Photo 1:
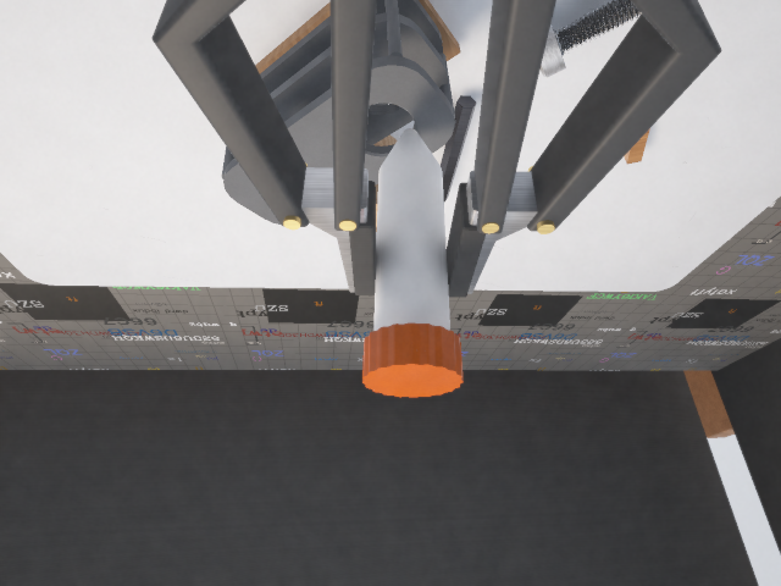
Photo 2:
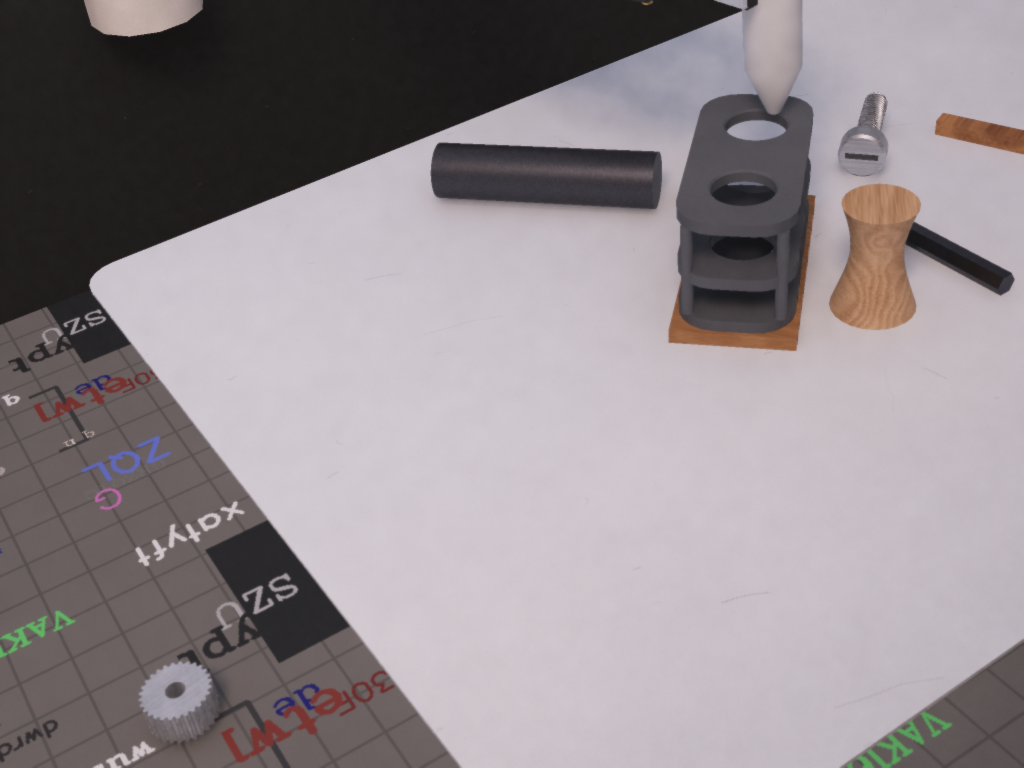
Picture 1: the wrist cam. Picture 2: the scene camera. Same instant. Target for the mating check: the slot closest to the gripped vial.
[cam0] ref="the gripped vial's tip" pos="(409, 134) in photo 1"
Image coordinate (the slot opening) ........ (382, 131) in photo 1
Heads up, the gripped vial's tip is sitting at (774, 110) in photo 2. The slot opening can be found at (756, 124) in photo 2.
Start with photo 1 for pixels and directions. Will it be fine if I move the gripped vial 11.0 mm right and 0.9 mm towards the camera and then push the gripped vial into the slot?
No. That move goes the wrong way. Tilt the gripped vial's rear end 3° right, pivoting on its tip. Shift the gripped vial 11.0 mm left and 0.9 mm towards the camera. Then guide it straight in.
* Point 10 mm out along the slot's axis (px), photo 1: (383, 149)
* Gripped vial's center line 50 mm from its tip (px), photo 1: (411, 233)
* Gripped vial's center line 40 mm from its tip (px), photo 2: (772, 26)
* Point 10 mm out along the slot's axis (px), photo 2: (756, 103)
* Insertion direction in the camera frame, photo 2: [0.10, 0.77, 0.62]
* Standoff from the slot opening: 2.0 mm
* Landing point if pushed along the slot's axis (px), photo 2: (774, 114)
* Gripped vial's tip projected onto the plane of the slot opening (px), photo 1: (409, 130)

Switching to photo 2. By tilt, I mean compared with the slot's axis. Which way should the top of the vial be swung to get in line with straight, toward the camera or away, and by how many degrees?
Away from the camera, 3°

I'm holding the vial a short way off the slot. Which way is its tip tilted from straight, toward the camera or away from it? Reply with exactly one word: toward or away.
away

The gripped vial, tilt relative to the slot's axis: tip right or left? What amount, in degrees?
Right, 2°
